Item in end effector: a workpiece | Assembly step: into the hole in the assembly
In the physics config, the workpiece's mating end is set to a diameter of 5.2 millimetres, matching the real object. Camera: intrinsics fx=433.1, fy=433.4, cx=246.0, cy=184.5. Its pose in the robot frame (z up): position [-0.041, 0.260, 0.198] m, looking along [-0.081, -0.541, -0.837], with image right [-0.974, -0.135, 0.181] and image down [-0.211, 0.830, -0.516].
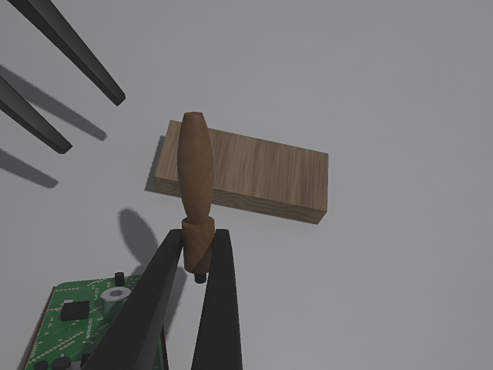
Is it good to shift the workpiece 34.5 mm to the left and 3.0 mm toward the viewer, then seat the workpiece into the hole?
No. Tilt the workpiece's tail end 7° away from the viewer, pivoting on its tip. Then make that move, and slide it straight in.
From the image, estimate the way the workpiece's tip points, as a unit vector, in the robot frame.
[-0.23, 0.59, -0.78]
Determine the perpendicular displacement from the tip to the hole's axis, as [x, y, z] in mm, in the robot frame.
[32.6, 11.7, 1.3]
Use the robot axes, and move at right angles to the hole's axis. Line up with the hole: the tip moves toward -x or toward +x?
+x
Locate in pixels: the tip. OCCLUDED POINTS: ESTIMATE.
(200, 280)
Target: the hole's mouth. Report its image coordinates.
(116, 293)
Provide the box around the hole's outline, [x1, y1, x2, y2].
[109, 290, 123, 296]
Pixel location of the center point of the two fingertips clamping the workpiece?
(200, 234)
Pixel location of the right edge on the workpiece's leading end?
(206, 279)
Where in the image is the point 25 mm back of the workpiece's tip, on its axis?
(198, 227)
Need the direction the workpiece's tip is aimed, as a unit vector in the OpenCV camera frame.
[0.00, 0.94, 0.35]
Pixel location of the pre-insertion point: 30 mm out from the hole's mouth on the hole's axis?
(111, 222)
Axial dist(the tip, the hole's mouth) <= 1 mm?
Yes
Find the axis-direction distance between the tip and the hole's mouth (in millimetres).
0.8
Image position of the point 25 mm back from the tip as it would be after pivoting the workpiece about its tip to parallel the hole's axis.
(199, 224)
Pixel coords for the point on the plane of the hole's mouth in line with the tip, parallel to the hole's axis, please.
(200, 282)
